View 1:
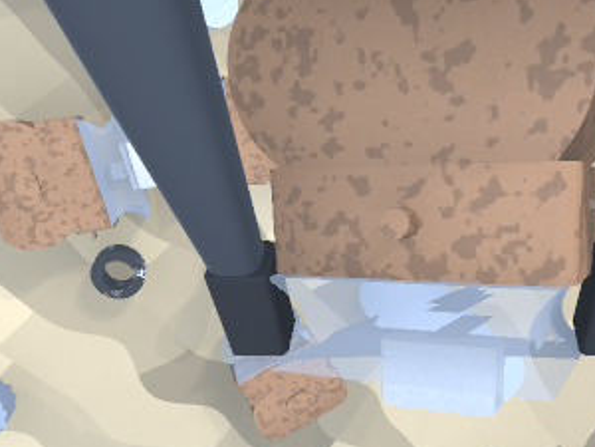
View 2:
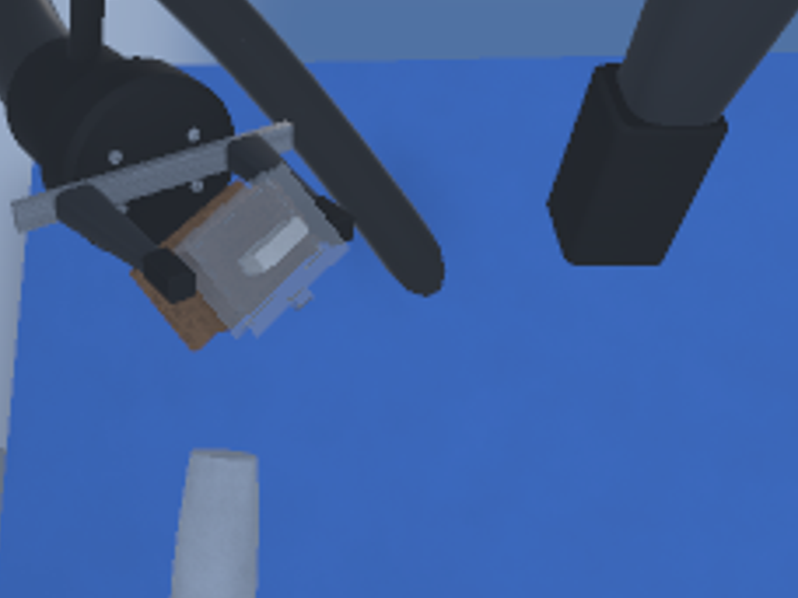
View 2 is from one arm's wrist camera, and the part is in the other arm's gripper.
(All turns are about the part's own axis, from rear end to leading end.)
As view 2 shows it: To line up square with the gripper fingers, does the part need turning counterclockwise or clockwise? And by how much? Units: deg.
21 deg clockwise
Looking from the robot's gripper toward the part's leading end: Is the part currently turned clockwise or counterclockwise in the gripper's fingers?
Clockwise
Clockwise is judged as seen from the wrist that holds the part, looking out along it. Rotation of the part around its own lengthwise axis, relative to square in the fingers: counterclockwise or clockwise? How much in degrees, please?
21 deg clockwise
